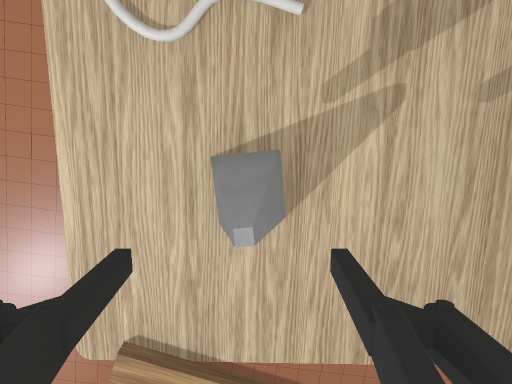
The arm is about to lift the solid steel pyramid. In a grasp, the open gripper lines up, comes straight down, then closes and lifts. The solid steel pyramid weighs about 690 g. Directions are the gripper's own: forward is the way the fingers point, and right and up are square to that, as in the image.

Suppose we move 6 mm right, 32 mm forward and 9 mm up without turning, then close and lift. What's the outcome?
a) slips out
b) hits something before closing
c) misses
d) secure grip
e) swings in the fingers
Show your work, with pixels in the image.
Open fingertips: (165, 216) and (330, 215)
Their height above the table: 77 mm
Way in: clear.
The fingers overlap it by 23 mm from their tips.
Width at the pads: 18 mm
Once gripped, the pads press on it about 10° from head-on.
Weight: about 690 g
Center of mass: (247, 197), 3 mm horizontally from the middle of where it's gripped
The pads can hold that.
Answer: d

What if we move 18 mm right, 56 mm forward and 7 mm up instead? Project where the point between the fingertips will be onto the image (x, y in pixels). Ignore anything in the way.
(272, 205)

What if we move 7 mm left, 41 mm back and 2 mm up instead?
(195, 310)
